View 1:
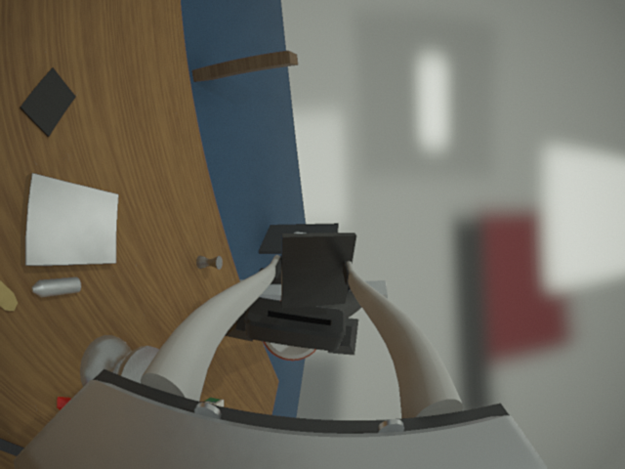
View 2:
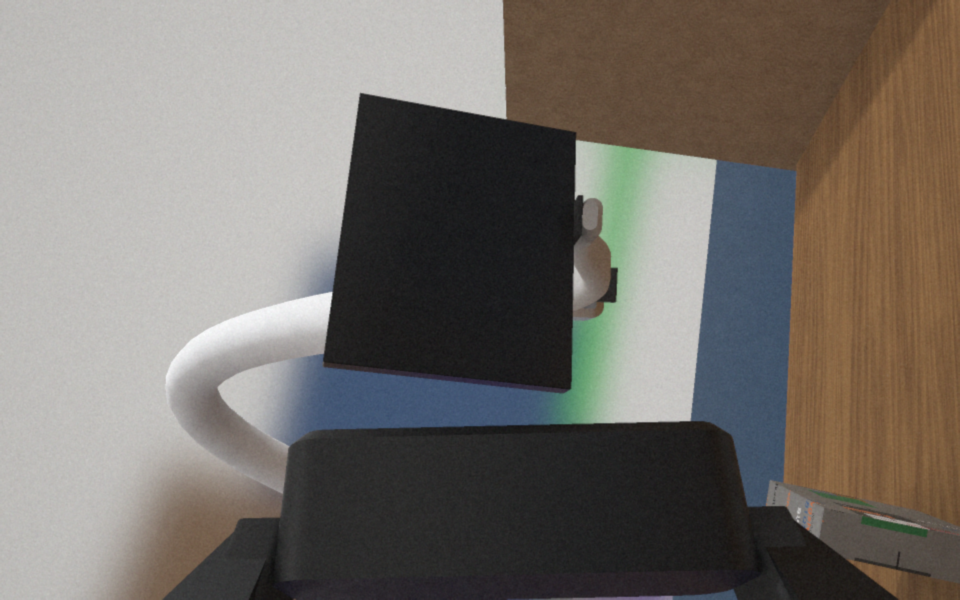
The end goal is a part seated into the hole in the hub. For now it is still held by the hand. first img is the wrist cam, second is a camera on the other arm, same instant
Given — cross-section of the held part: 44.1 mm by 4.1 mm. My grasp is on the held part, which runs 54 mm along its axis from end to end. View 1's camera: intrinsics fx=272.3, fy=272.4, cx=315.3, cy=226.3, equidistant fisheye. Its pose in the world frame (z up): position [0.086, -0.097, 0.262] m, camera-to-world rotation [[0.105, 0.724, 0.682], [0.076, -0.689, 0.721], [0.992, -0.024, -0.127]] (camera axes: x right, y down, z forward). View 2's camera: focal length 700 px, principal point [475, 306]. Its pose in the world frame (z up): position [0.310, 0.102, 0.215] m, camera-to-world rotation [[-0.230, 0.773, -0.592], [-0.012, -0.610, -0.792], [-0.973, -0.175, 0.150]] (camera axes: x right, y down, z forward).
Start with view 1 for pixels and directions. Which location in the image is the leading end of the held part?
[313, 304]

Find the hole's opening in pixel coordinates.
[299, 318]

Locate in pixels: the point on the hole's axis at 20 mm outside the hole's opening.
[302, 301]

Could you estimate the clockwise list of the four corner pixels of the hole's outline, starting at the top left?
[268, 310], [330, 319], [330, 325], [266, 316]

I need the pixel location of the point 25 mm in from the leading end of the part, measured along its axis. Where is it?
[316, 275]

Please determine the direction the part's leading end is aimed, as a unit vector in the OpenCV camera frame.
[-0.08, 0.90, 0.43]

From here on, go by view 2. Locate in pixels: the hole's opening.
[496, 450]

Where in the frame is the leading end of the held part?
[449, 378]

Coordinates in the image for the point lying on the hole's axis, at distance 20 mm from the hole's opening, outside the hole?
[492, 348]

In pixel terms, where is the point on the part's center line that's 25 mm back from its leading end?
[459, 249]

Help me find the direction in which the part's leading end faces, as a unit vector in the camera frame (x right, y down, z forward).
[-0.06, 0.94, -0.33]

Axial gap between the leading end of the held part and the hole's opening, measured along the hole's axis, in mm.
11.7 mm

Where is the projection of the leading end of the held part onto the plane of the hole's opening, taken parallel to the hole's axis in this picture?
[449, 442]

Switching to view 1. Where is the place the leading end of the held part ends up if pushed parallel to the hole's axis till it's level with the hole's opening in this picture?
[311, 314]

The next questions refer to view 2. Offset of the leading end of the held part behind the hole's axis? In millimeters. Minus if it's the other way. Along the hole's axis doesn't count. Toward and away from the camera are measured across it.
-5.1

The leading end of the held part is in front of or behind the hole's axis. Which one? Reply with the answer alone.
in front

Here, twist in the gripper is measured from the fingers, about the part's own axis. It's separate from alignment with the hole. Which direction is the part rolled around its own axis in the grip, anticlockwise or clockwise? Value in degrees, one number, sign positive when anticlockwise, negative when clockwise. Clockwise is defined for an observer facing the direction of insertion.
13

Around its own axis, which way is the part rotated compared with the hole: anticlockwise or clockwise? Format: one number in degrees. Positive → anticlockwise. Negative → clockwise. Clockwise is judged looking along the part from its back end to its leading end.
13

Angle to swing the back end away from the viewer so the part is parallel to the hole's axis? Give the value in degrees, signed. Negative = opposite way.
11

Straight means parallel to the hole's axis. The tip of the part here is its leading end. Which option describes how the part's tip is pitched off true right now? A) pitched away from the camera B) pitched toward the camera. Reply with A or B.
A

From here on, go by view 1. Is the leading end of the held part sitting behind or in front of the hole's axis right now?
behind
